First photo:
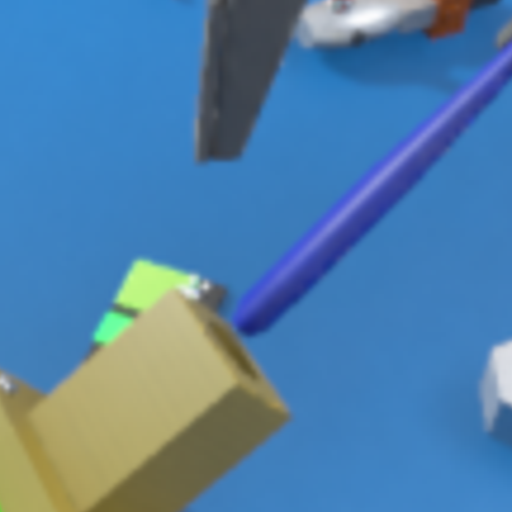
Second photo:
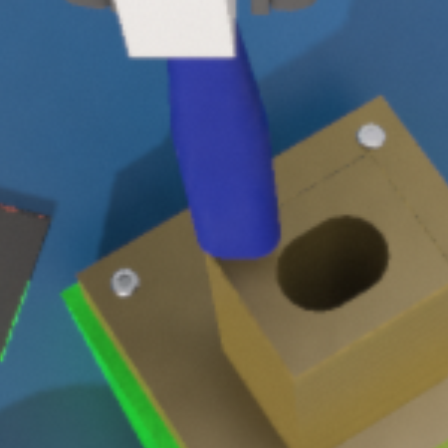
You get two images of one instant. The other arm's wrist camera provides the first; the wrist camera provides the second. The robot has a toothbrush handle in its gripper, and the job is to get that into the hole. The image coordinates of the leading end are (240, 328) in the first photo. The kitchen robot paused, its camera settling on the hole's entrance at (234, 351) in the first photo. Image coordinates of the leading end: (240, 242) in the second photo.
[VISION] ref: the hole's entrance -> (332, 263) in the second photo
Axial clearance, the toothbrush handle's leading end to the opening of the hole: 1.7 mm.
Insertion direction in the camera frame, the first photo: [-0.72, 0.64, 0.25]
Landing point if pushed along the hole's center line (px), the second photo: (241, 247)
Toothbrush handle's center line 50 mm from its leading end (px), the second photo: (212, 88)

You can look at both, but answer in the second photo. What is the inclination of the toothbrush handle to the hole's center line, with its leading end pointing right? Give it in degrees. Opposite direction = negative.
0
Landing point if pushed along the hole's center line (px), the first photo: (233, 334)

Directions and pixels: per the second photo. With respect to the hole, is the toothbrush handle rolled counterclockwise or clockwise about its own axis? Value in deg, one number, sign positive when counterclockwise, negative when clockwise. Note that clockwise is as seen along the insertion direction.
-34

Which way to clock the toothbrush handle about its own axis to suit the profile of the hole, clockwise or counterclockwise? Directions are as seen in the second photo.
Counterclockwise

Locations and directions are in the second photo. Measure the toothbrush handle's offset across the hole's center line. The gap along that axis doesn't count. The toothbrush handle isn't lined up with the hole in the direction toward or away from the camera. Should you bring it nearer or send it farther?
Nearer

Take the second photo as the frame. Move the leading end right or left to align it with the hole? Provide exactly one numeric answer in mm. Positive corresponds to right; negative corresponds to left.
+11.6

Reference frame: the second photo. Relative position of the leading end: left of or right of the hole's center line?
Left
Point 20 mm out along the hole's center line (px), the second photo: (330, 199)

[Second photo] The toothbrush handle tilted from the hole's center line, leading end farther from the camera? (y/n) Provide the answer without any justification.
Yes
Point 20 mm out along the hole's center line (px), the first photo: (315, 281)
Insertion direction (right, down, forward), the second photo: [0.04, 0.38, 0.93]
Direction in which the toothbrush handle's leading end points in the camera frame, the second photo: [0.04, 0.31, 0.95]
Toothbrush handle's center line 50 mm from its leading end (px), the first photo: (429, 141)
